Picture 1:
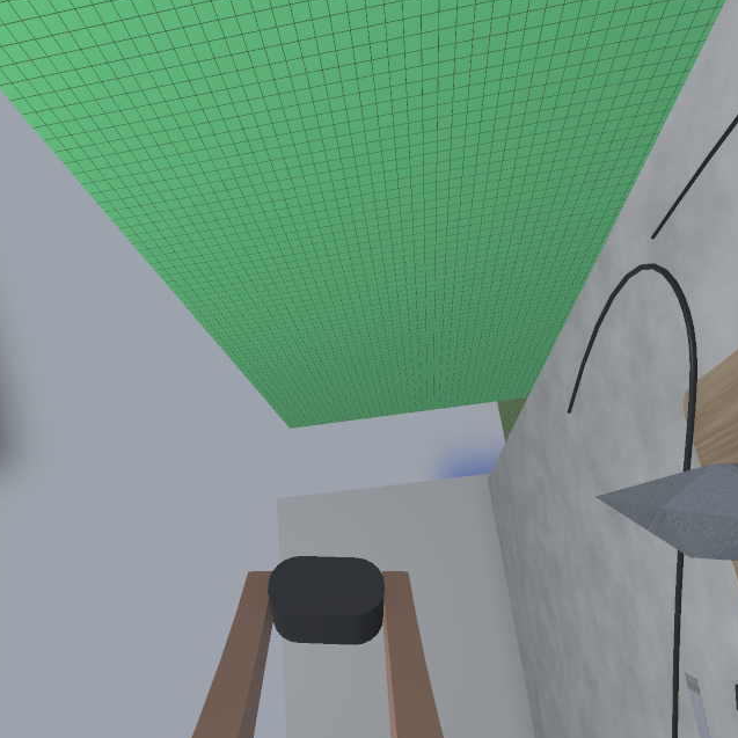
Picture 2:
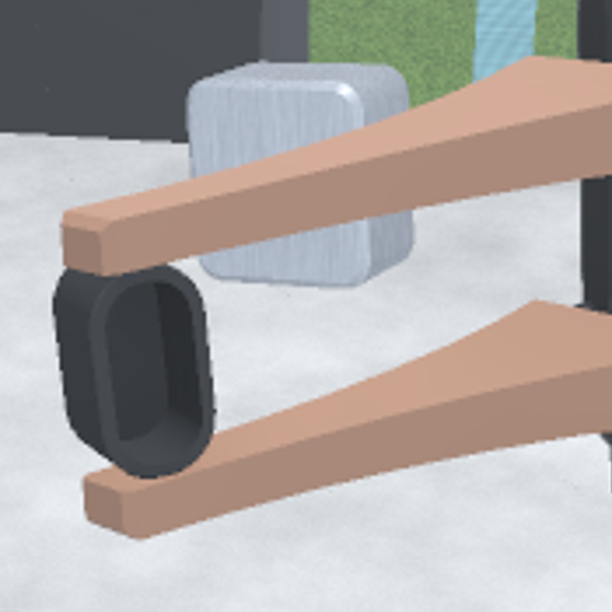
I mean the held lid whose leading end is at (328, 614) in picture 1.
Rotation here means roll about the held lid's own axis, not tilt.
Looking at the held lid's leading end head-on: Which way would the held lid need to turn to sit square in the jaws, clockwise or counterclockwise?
clockwise
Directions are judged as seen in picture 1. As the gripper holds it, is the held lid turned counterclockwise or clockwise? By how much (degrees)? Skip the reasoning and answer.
clockwise, 3°
